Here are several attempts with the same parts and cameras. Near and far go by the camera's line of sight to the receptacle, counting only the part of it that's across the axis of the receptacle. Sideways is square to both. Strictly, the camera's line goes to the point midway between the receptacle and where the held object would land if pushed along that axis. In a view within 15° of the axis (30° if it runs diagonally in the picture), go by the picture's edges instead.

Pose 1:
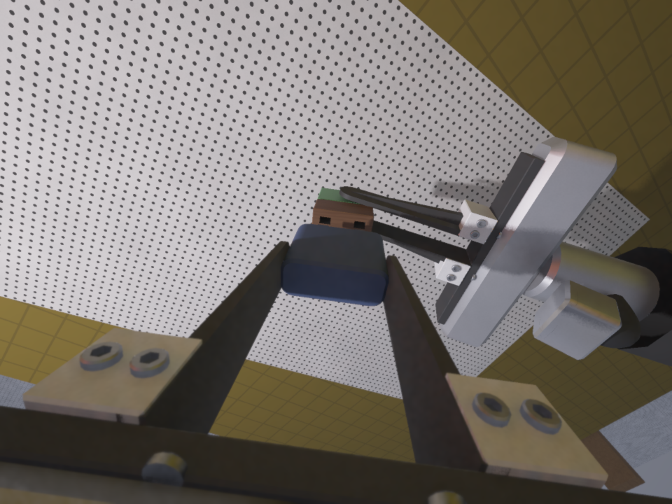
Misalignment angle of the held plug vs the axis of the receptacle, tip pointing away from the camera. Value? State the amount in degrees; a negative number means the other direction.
0
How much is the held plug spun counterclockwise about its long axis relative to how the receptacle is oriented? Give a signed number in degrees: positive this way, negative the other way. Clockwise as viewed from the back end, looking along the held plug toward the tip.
0
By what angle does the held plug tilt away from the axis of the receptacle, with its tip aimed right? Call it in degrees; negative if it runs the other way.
0
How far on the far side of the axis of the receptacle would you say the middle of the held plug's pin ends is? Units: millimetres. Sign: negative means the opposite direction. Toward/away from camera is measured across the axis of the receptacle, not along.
0
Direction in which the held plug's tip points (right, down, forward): [0.07, -0.49, 0.87]

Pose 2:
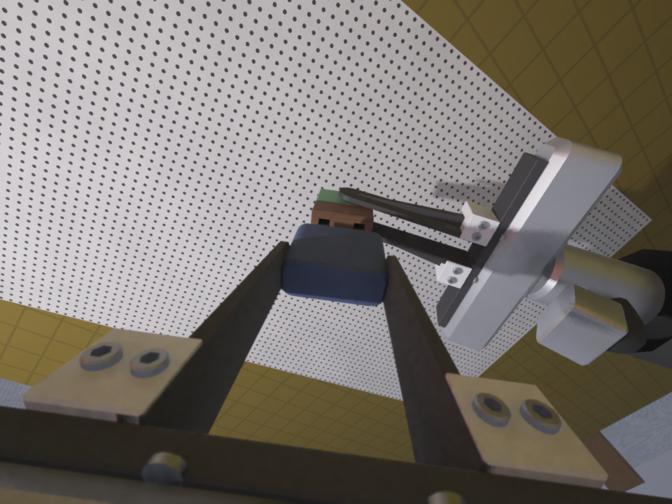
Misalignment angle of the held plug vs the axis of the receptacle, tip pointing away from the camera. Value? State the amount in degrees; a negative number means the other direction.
0
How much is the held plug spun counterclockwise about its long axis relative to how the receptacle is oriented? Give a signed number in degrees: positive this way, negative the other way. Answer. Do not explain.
0
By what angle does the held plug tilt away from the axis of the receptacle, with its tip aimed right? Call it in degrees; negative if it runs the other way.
0
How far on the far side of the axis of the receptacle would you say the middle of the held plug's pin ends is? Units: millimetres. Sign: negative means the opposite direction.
0
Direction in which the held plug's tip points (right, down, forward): [0.07, -0.49, 0.87]

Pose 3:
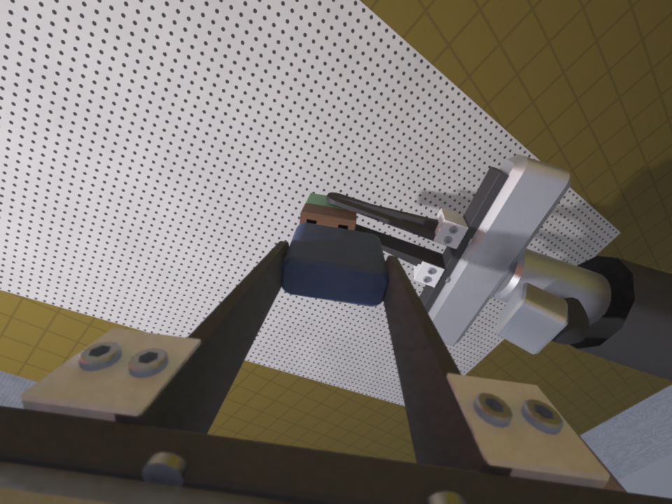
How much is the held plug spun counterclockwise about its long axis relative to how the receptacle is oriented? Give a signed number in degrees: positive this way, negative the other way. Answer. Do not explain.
-1
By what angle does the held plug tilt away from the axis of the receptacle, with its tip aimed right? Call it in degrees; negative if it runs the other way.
-2
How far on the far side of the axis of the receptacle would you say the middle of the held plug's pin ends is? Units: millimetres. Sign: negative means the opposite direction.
-8
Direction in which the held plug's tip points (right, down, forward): [0.03, -0.48, 0.88]

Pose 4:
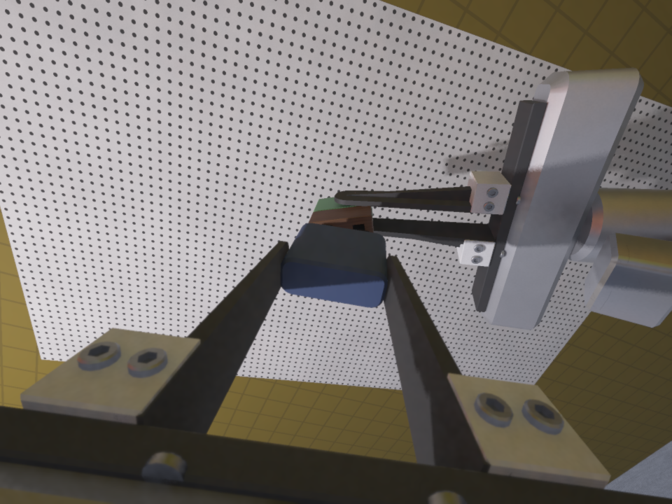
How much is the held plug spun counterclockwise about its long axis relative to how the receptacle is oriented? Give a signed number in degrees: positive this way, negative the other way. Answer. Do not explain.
-16
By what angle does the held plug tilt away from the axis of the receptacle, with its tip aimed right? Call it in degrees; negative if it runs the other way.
2
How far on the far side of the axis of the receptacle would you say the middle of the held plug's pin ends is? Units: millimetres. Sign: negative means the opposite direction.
-1
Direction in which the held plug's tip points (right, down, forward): [0.13, -0.49, 0.86]

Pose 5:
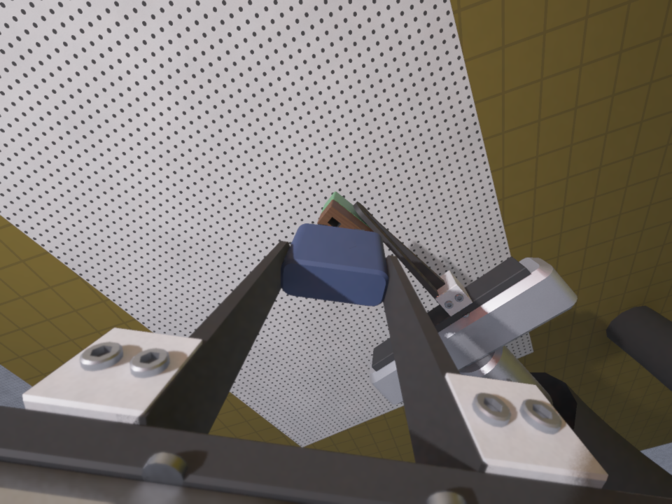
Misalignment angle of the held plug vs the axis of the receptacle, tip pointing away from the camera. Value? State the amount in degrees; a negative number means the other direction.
-6
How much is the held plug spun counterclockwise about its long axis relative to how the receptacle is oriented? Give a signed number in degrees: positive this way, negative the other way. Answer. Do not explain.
31
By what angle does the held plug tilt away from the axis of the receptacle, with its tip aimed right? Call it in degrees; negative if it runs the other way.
0
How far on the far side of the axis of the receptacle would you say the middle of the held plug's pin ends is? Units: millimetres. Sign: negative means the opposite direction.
-3
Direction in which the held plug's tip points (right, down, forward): [0.07, -0.49, 0.87]

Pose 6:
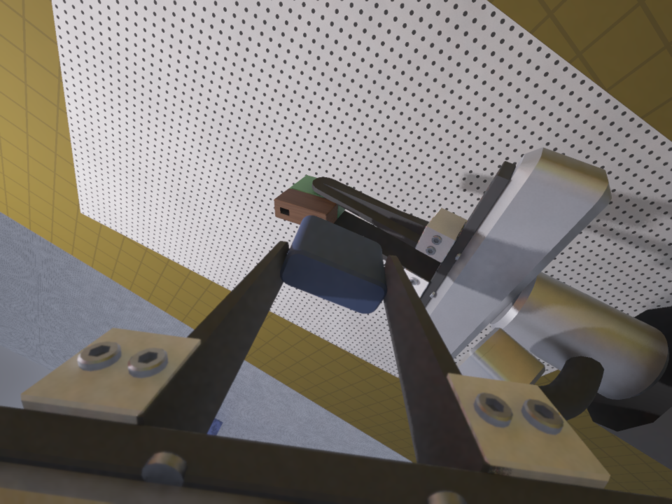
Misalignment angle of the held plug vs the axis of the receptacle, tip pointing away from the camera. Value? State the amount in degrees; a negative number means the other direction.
19
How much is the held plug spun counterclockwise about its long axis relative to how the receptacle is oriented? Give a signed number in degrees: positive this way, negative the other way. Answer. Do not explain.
-17
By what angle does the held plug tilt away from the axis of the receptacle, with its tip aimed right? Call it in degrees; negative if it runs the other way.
-11
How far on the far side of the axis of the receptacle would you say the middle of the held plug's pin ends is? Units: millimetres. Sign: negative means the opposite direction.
-20
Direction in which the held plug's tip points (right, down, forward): [0.07, -0.49, 0.87]

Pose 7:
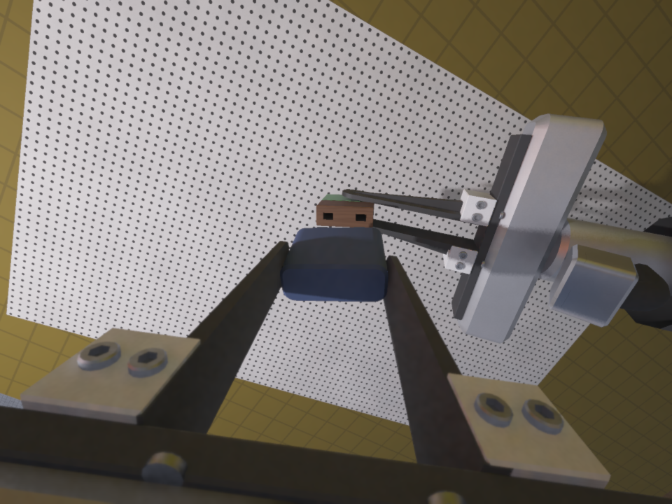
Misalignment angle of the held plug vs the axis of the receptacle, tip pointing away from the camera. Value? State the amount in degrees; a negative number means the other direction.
-7
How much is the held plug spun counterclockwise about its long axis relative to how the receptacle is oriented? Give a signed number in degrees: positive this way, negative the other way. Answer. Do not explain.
2
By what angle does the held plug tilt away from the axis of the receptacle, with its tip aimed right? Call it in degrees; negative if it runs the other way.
-6
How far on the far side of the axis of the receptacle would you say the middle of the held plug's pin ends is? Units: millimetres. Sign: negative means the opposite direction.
2
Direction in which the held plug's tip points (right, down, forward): [0.07, -0.49, 0.87]

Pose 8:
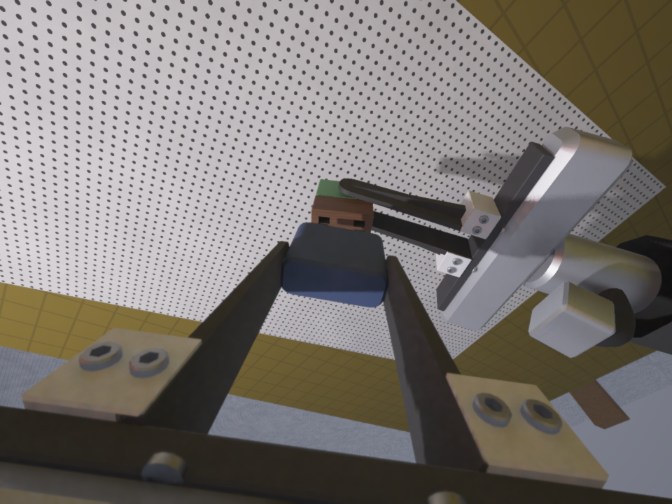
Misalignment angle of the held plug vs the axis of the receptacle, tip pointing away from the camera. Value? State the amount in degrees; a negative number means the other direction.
9
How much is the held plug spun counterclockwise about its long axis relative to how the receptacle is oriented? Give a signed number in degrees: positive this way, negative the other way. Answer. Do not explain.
-4
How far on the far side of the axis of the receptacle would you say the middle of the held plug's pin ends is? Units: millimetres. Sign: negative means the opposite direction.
0
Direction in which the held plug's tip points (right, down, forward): [0.07, -0.49, 0.87]
